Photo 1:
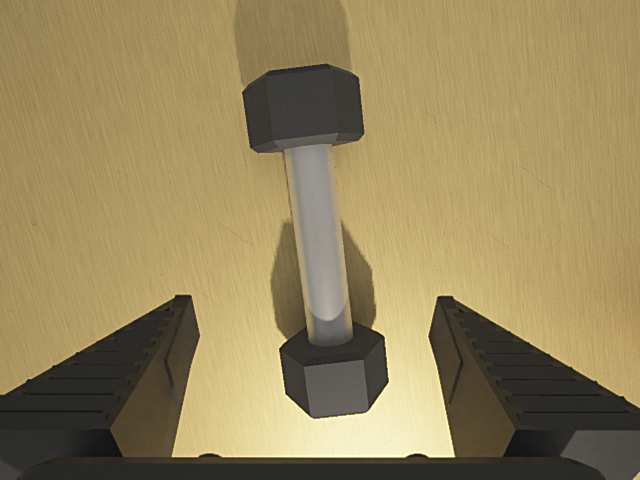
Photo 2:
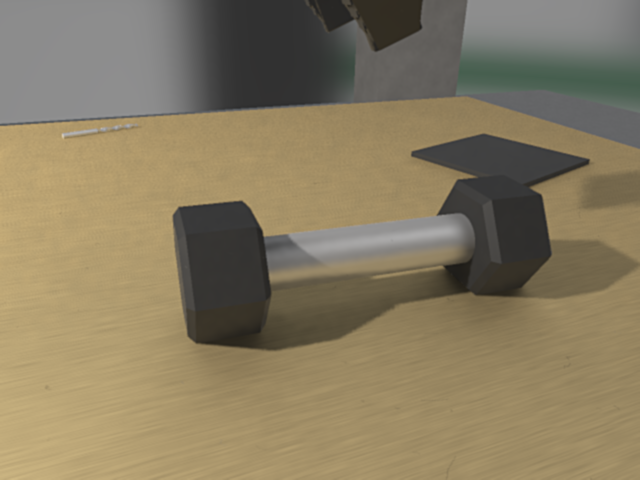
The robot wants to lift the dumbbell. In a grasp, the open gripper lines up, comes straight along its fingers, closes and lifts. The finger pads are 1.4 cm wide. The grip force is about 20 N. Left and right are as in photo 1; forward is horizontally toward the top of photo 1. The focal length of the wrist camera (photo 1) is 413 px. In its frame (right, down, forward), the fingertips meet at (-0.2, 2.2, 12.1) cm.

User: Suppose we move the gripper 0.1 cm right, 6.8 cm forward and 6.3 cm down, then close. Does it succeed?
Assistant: No
